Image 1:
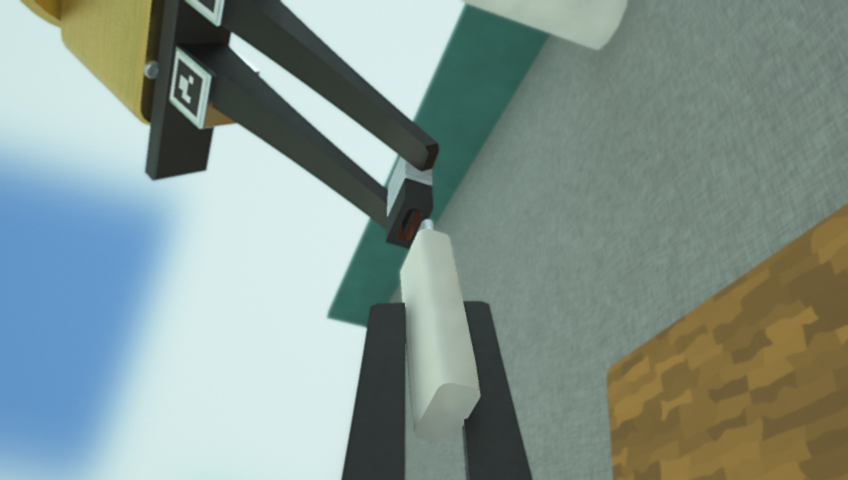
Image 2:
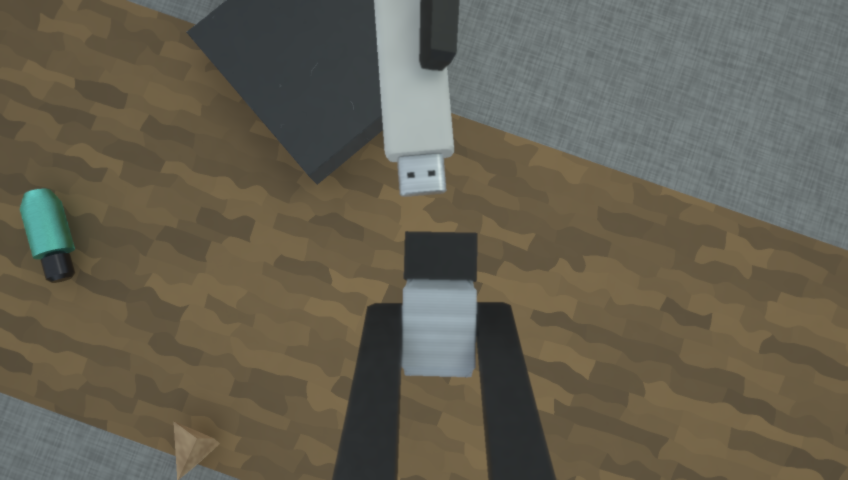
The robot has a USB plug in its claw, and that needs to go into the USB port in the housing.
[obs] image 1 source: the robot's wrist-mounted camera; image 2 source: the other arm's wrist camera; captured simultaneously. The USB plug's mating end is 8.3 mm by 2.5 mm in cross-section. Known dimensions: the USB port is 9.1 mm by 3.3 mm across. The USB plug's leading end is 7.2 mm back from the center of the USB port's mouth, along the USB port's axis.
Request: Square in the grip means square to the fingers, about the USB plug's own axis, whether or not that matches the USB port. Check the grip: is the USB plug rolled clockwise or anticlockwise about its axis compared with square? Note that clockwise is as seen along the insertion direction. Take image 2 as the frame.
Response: Clockwise
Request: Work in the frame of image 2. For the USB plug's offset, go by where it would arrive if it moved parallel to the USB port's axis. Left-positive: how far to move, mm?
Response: -3.4 mm
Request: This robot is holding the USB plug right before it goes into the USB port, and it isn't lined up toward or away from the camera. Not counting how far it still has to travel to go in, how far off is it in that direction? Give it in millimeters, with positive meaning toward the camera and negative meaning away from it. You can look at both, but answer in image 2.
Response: -1.6 mm
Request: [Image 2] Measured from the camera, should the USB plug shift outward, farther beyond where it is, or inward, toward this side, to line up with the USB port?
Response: Inward
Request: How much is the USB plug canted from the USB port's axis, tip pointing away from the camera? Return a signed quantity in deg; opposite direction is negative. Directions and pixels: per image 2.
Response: -1.4
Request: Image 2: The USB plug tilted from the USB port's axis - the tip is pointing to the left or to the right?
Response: Right
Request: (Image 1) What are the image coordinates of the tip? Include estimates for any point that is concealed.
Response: [421, 235]
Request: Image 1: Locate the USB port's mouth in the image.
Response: [409, 225]
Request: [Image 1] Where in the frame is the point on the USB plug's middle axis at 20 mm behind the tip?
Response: [430, 296]
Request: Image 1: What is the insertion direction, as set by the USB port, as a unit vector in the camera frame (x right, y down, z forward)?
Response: [-0.03, -0.61, 0.79]
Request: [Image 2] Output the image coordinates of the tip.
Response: [423, 194]
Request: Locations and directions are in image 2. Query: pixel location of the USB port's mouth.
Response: [441, 234]
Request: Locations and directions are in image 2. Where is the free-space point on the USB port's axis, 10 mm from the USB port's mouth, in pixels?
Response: [442, 177]
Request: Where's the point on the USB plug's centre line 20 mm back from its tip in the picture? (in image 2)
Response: [414, 86]
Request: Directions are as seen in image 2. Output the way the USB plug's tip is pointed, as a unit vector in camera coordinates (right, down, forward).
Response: [0.08, 0.99, -0.14]
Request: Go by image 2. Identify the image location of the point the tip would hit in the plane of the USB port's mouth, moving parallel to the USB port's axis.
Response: [422, 234]
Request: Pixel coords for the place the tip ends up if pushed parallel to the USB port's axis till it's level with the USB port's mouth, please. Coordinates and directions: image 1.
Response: [421, 214]
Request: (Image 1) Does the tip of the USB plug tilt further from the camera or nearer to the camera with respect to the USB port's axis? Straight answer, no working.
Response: Further
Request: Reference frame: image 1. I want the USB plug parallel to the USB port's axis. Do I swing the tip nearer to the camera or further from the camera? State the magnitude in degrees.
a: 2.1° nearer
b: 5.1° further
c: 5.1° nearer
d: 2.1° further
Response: c
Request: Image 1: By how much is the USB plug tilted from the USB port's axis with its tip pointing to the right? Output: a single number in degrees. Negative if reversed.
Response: -3.3
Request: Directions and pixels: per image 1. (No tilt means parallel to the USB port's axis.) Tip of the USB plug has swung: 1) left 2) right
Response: 1
